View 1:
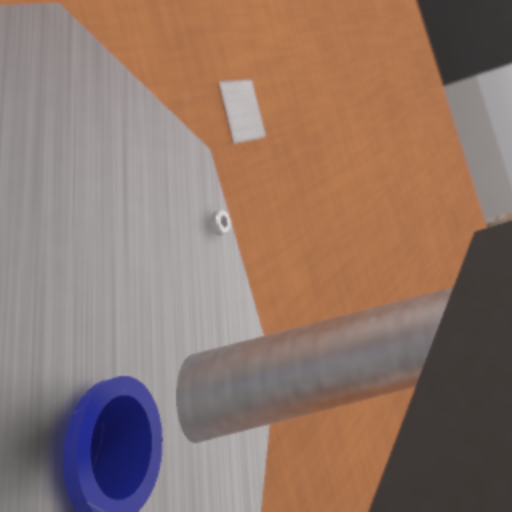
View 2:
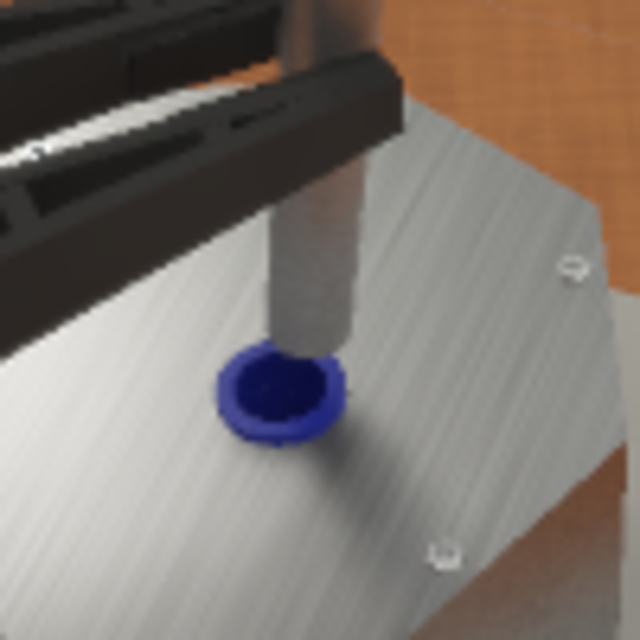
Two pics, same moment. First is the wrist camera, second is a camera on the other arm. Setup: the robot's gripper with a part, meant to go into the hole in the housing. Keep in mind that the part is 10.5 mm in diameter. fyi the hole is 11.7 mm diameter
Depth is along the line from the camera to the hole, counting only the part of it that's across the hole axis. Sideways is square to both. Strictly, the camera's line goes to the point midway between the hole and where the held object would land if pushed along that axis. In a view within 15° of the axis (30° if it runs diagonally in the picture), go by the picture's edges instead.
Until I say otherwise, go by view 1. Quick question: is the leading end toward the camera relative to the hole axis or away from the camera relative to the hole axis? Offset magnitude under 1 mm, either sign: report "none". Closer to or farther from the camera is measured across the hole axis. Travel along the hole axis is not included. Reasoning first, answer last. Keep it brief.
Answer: View 1: leading end at (195, 397), hole at (122, 445)
View 2: leading end at (308, 325), hole at (280, 386)
Let g be the gap along the axis, d the offset away from view 1's camera, and s the offset downward in view 1
s ≈ -3.1 mm
In view 1 it looks 8.8 mm out along the axis: 0.8 g + 0.61 d + 0.01 s = 8.8
In view 2 it looks 4.4 mm across the axis (right is positive): 0.91 d - 0.41 s = 4.4
Solving: g = 8.4 mm, d = 3.4 mm
So: away
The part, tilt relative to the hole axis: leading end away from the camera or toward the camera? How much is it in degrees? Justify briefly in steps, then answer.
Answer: If it were straight, the part would be seen about 57° from end-on
It's seen about 64° from end-on
Its rear end leans 64 - 57 = 7° away from the camera, so its leading end points toward the camera
So: toward, 7 degrees
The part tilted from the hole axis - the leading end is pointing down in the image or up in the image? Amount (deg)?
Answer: up, 1 degree
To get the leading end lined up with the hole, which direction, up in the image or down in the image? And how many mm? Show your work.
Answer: Leading end at (195, 397), hole at (122, 445)
Gap along the axis ≈ 8.5 mm
Pushed straight in, it lands at (138, 413)
Its miss has a component of 27.0 px up in the image
Scale that way ≈ 8.62 px/mm
Offset = 27.0 / 8.62 = 3.1 mm
So: down, 3.1 mm
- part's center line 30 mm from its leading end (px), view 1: (415, 340)
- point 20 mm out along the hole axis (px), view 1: (263, 405)
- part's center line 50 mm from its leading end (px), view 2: (330, 21)
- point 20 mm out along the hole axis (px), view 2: (265, 272)
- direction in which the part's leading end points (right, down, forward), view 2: [-0.11, 0.50, 0.86]
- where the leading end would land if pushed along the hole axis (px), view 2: (314, 372)
